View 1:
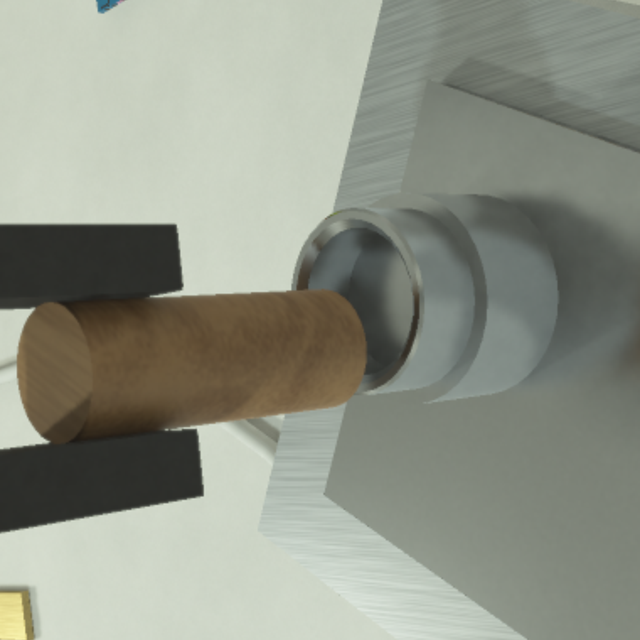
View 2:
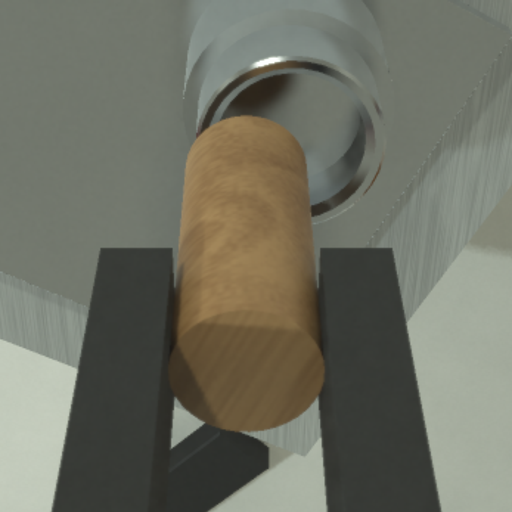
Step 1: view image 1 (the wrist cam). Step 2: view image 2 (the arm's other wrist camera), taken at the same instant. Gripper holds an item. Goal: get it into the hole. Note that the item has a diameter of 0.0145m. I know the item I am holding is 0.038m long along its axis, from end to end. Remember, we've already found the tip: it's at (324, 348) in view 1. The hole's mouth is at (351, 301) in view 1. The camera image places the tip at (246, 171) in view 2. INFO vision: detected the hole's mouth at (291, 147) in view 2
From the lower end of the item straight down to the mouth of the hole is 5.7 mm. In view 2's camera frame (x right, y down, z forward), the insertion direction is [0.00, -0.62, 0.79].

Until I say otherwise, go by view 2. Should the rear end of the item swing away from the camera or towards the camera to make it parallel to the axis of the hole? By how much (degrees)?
away, 0.2 deg

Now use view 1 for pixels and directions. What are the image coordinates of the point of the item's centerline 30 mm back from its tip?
(120, 367)

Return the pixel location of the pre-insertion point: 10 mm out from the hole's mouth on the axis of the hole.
(293, 305)

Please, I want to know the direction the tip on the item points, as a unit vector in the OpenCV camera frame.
[0.74, -0.04, 0.67]

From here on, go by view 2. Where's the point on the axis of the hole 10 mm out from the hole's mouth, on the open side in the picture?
(293, 188)

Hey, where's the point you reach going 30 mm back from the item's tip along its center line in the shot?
(246, 320)

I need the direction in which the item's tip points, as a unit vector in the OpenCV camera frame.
[0.00, -0.62, 0.79]

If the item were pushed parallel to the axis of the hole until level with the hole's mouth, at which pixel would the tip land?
(246, 148)

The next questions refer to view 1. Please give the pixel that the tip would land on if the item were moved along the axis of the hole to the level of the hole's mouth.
(357, 345)
